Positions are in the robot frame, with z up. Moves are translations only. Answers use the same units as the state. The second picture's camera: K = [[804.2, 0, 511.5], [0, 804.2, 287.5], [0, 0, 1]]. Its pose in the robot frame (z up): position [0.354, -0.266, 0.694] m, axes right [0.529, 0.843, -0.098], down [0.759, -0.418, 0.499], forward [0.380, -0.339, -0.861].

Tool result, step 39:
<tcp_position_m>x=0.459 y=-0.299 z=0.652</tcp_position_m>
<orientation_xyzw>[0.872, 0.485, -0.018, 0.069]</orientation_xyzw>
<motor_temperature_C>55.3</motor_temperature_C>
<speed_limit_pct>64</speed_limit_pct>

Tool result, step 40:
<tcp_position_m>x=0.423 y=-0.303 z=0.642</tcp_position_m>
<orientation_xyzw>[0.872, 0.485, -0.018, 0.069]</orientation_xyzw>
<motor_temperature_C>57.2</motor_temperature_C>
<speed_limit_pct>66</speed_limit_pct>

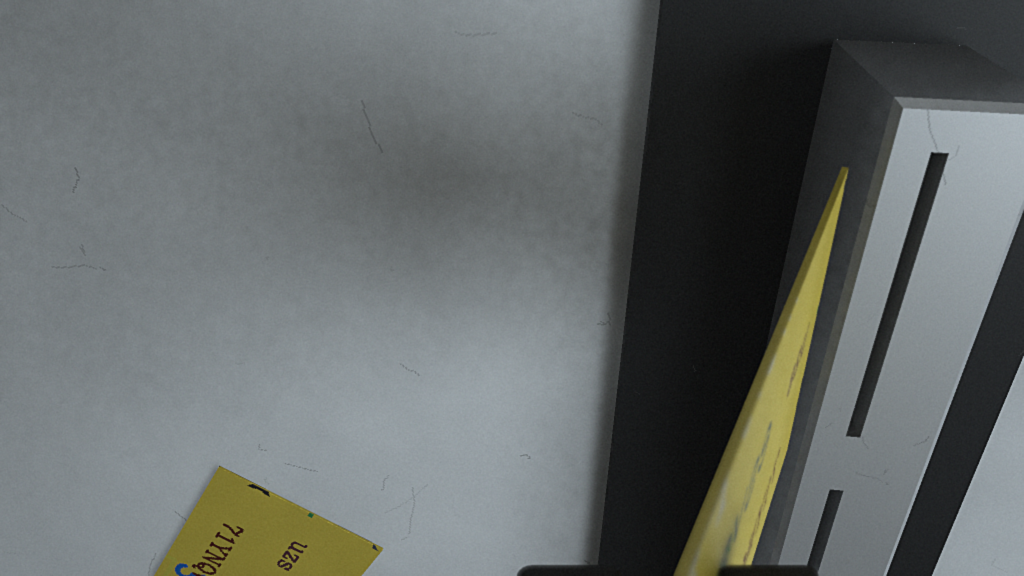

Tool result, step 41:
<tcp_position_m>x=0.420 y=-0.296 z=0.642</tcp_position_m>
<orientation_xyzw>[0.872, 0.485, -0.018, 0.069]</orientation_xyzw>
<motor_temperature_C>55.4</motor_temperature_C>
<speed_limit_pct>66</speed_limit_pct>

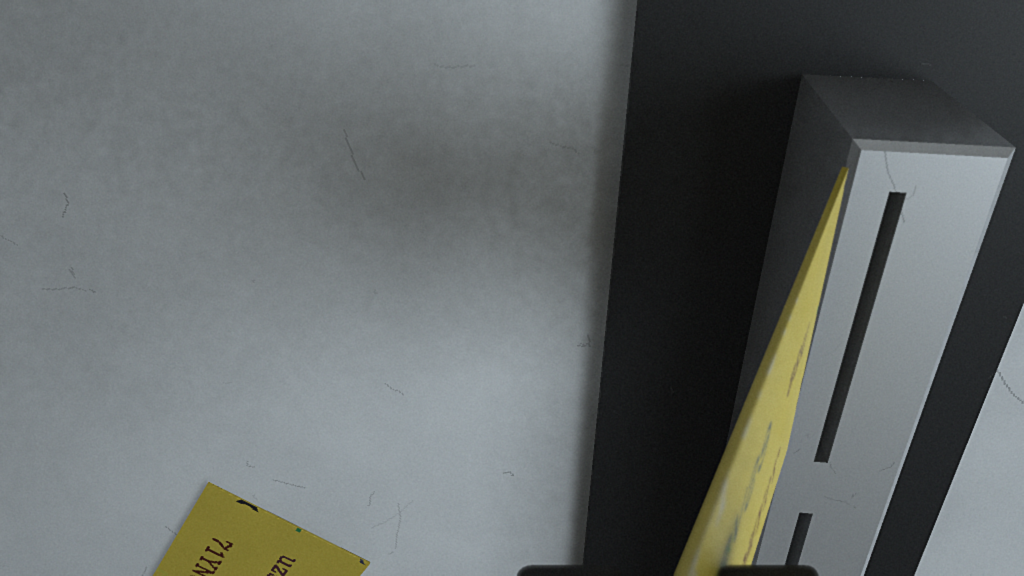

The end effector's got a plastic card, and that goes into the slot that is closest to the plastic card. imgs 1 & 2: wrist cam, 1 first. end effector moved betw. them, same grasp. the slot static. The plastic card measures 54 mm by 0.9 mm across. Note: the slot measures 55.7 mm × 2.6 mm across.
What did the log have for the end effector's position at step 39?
x=0.459 y=-0.299 z=0.652
